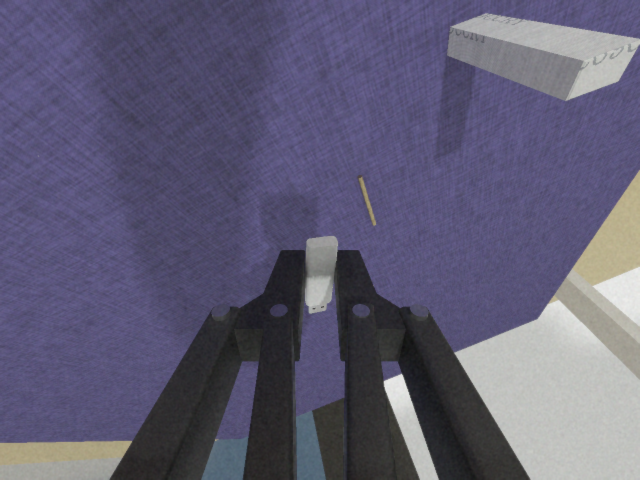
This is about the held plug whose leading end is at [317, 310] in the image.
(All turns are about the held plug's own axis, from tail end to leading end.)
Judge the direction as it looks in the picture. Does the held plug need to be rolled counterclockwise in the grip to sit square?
No

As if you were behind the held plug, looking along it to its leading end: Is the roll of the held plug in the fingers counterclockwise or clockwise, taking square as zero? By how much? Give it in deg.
Counterclockwise, 15 degrees

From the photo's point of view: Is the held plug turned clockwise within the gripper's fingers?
No
